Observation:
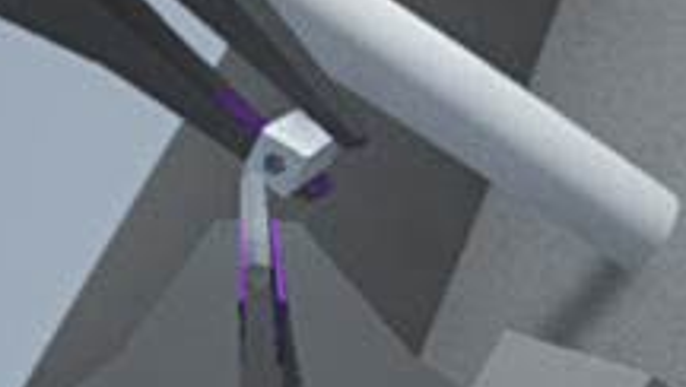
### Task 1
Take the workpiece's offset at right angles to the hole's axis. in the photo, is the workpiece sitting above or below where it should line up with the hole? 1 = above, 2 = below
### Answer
2

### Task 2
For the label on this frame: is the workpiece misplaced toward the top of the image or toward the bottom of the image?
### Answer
Bottom

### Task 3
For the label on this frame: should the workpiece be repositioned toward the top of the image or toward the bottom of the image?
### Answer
Top

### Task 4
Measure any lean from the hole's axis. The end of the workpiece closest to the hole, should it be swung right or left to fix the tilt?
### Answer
It should be swung right.

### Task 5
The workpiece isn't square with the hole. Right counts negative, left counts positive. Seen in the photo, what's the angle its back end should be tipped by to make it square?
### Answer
21°

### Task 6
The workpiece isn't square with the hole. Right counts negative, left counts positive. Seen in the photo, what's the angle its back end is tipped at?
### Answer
-21°
